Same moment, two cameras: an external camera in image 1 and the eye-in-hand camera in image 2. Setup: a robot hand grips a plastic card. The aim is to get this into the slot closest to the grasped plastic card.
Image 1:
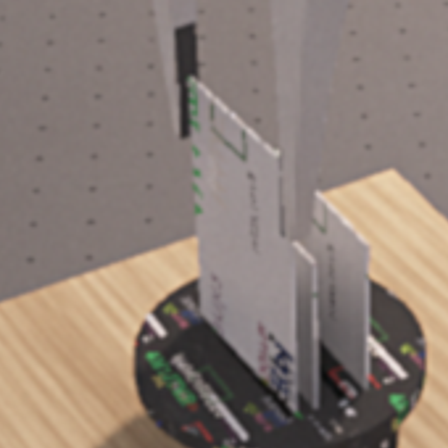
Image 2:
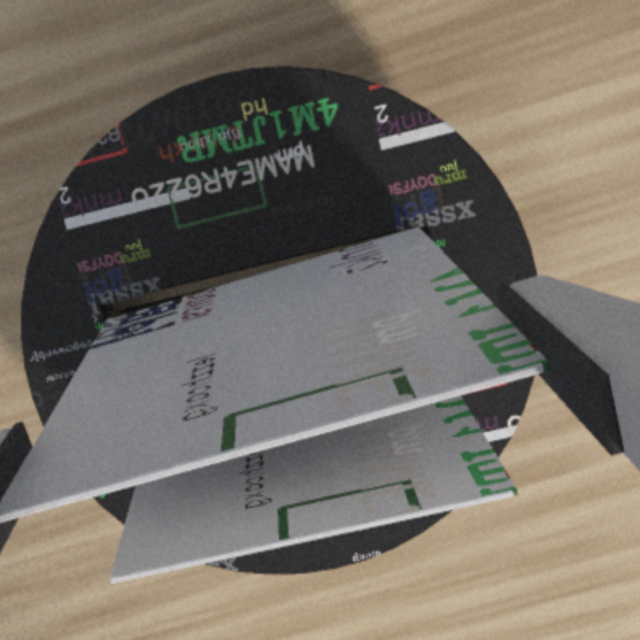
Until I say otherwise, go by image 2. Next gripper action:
Turn the plastic card 3° clockwise, as seen from its rear end. Then guide it straight in.
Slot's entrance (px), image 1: (246, 361)
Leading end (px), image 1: (247, 361)
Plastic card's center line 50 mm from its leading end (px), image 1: (242, 226)
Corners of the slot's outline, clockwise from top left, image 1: (199, 311), (207, 308), (296, 414), (287, 417)
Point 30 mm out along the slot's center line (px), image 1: (243, 282)
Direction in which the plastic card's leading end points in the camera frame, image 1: [0.00, 0.80, 0.60]
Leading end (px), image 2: (260, 276)
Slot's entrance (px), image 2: (262, 274)
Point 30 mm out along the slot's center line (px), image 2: (263, 313)
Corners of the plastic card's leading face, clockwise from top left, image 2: (114, 316), (410, 229), (411, 234), (116, 321)
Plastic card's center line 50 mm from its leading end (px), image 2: (261, 350)
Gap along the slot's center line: 0 mm
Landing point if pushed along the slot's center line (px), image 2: (260, 276)
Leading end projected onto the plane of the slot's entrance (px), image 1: (247, 361)
